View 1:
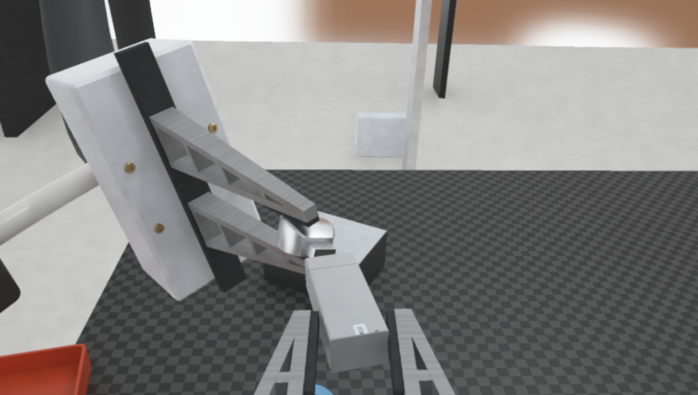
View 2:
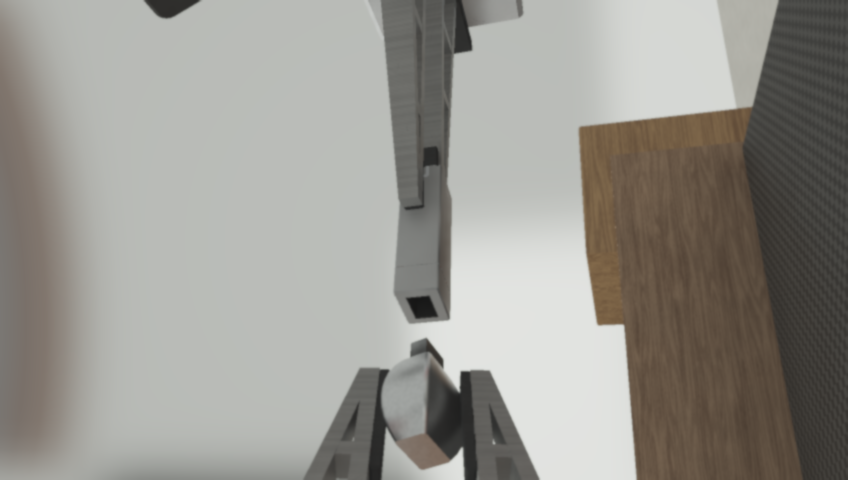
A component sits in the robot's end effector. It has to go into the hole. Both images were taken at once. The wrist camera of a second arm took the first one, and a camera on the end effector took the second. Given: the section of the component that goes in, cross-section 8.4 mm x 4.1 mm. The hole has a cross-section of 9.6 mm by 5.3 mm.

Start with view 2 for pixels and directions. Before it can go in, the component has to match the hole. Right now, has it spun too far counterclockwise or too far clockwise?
counterclockwise
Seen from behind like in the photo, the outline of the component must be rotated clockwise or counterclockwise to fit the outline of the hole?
clockwise
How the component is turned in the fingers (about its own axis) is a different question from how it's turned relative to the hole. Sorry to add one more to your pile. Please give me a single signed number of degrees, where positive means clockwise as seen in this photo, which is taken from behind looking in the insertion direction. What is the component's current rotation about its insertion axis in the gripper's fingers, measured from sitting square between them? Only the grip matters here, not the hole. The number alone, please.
-29.8
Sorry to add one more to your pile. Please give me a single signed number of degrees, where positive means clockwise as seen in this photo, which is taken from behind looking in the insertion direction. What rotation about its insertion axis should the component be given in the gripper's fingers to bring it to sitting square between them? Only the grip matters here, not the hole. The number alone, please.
29.8
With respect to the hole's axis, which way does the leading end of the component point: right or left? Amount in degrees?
Right, 0.6 deg
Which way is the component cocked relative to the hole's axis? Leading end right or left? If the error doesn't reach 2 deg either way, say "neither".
neither
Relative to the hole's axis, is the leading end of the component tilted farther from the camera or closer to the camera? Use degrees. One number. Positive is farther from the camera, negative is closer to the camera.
14.4
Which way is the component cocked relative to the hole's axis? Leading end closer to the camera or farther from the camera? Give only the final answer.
Farther
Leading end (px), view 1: [324, 254]
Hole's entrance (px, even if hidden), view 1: [329, 269]
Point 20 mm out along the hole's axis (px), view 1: [318, 238]
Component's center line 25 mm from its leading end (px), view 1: [296, 226]
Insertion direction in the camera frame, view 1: [0.23, 0.42, -0.88]
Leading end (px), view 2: [427, 350]
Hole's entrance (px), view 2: [422, 307]
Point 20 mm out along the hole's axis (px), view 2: [419, 384]
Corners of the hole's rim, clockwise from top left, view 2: [406, 298], [428, 296], [437, 316], [416, 318]
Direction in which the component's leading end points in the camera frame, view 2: [0.04, -0.63, 0.78]
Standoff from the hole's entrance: 11 mm
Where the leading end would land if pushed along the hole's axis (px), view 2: [429, 308]
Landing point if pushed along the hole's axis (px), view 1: [331, 273]
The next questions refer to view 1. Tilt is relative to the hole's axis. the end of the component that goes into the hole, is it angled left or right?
right
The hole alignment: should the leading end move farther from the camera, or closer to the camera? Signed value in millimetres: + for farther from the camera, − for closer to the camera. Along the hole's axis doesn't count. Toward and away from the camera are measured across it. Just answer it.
-2
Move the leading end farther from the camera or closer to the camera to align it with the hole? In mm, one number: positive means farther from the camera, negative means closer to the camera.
-2
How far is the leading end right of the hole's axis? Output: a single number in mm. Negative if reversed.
0
